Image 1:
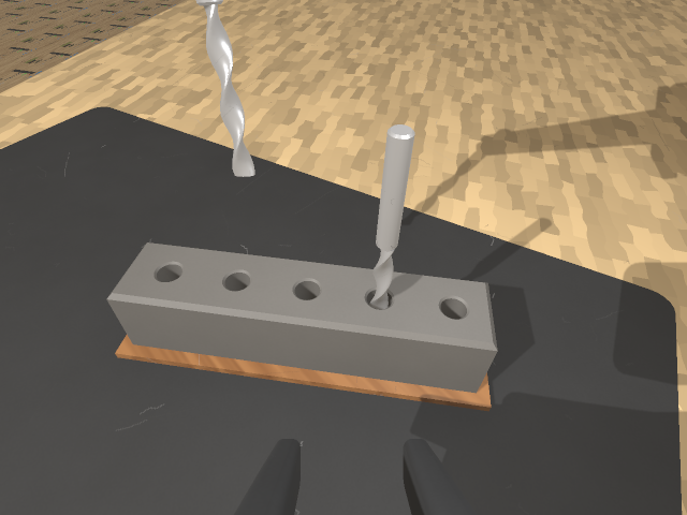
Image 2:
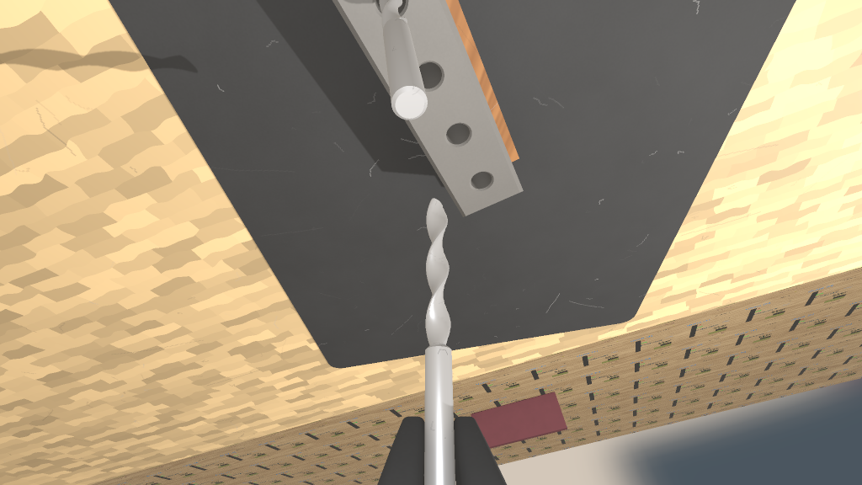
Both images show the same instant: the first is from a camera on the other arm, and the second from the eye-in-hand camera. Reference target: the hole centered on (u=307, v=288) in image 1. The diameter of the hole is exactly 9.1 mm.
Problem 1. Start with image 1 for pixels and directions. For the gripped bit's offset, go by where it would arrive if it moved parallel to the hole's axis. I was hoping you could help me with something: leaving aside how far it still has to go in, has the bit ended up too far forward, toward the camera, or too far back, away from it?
back
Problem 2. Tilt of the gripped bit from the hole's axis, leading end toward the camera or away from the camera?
Toward
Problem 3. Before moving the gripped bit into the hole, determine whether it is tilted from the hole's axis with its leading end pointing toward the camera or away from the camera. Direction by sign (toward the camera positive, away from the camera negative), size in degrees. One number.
13
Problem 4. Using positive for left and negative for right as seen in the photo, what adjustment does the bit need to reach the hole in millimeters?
-16.3 mm
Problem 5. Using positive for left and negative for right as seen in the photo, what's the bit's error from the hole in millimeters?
+16.3 mm
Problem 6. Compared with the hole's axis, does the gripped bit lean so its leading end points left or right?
Right
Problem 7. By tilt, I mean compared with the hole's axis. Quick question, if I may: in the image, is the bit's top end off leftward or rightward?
It is off 3° leftward.
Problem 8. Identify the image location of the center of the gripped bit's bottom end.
(244, 174)
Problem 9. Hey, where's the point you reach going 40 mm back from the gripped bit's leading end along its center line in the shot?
(216, 33)
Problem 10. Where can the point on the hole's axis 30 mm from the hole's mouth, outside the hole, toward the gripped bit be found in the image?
(303, 224)
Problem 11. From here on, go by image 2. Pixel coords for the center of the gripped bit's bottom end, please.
(436, 204)
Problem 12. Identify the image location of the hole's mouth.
(428, 76)
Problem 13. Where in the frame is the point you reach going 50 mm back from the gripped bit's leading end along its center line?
(438, 361)
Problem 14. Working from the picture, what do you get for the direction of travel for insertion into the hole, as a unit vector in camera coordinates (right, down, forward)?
[-0.13, -0.72, 0.69]
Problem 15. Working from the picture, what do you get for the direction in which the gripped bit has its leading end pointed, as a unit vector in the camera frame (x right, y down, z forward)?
[0.00, -0.84, 0.54]
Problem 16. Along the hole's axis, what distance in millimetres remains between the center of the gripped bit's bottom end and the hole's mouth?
36.9 mm
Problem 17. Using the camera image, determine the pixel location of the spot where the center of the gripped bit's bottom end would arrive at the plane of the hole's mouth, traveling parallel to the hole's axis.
(423, 141)
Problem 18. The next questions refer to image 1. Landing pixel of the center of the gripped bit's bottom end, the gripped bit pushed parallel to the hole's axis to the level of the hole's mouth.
(258, 257)
